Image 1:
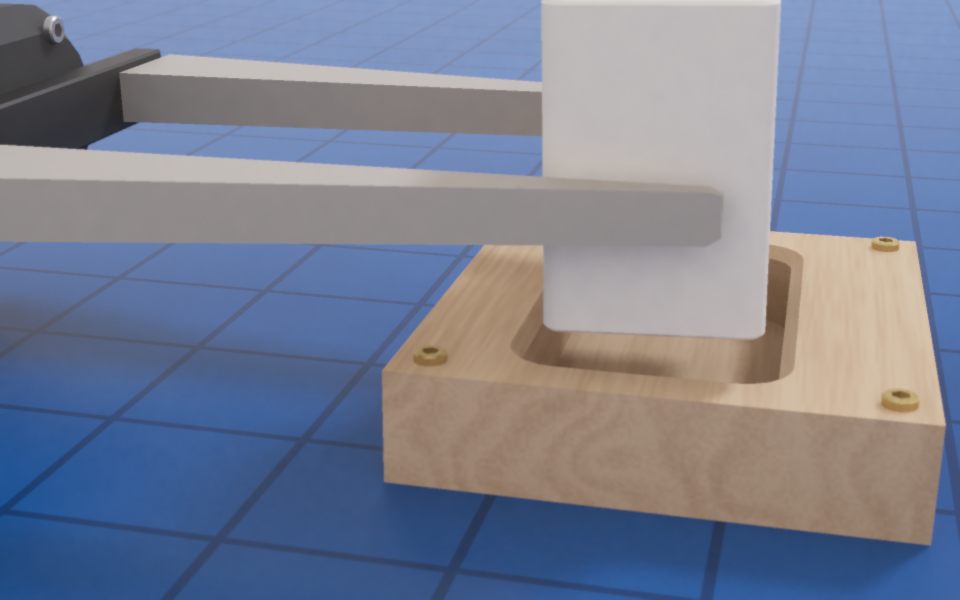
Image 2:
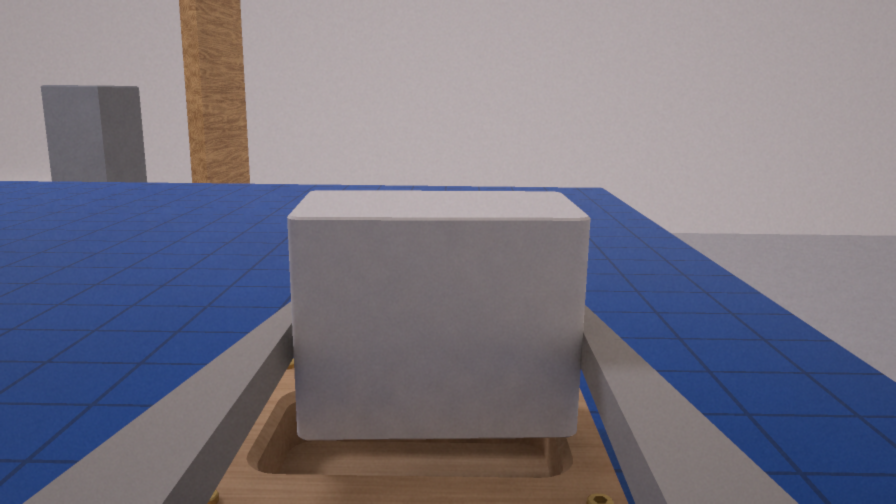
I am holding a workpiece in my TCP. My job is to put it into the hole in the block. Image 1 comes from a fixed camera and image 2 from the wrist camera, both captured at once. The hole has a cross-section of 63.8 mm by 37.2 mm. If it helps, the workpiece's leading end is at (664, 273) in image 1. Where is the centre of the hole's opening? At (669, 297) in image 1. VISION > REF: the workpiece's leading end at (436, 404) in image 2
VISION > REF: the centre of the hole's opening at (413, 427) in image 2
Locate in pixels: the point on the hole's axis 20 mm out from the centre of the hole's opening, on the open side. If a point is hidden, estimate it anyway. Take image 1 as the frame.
(676, 177)

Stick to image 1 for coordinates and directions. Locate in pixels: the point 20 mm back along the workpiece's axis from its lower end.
(667, 148)

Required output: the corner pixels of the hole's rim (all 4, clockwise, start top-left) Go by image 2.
(291, 390), (544, 394), (567, 472), (249, 468)

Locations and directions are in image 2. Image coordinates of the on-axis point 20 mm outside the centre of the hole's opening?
(413, 343)

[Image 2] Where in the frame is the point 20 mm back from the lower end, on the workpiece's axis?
(437, 320)

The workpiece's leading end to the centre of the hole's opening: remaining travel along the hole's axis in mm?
5.7 mm

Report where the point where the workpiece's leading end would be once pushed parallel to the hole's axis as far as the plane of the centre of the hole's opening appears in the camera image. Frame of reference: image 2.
(436, 428)

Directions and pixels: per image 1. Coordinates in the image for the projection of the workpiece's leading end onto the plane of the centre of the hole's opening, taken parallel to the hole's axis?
(662, 307)

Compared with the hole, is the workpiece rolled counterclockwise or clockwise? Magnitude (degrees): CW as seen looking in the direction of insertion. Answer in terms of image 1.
3° counterclockwise

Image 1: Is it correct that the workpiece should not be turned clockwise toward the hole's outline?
No

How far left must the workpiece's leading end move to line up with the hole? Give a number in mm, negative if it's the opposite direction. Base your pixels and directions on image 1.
-1.1

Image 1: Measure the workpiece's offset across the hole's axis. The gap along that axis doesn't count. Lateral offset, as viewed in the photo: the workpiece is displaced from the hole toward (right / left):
Left

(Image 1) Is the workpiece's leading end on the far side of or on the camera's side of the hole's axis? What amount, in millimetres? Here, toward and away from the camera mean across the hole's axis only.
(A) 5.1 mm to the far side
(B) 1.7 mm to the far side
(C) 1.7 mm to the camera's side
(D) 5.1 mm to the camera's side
D

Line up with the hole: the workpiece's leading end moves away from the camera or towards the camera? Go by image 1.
away

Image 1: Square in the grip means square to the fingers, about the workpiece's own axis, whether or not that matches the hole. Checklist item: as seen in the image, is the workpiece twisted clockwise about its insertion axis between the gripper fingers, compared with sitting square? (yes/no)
No

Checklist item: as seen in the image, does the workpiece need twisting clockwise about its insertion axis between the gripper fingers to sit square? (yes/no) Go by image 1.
Yes

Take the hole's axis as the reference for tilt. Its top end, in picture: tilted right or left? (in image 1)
left

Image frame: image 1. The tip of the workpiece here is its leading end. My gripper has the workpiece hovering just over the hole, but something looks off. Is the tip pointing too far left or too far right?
Too far right.
